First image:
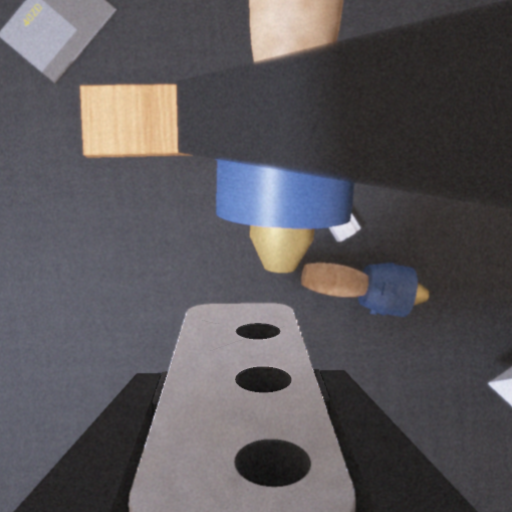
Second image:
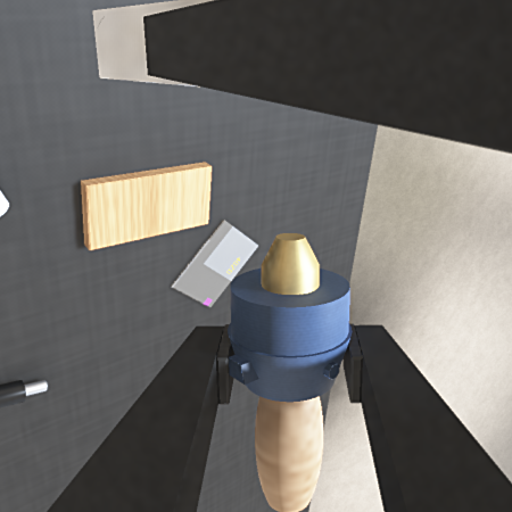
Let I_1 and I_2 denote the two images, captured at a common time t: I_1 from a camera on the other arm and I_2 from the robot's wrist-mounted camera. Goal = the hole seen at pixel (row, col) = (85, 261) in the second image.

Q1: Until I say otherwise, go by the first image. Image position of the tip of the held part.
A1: (279, 268)

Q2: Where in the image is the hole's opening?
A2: (263, 378)

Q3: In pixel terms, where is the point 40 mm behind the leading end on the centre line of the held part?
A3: (293, 36)

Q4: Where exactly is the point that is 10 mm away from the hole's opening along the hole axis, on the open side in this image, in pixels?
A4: (263, 338)

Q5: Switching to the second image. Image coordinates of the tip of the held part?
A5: (290, 236)

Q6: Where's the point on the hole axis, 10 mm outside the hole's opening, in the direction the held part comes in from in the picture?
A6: (262, 134)

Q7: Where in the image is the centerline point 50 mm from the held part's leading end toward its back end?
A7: (288, 452)

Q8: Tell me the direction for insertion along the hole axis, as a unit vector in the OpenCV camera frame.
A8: [0.00, -0.95, -0.30]

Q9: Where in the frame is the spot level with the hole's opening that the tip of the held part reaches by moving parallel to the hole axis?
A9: (290, 89)

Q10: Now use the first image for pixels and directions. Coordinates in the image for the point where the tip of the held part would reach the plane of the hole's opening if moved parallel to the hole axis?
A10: (278, 404)

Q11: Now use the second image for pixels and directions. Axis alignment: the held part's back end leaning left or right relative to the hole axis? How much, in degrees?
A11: Left, 1°

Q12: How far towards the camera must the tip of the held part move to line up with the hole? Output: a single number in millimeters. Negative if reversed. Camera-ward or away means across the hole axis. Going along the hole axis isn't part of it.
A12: -11

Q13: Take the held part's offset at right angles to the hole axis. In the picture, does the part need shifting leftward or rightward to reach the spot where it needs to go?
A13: It needs shifting leftward.

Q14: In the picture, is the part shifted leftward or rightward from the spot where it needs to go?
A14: It's shifted rightward.

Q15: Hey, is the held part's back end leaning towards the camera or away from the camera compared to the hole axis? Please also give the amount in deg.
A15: Towards, 4°

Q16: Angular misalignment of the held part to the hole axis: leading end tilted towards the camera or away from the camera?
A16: Away
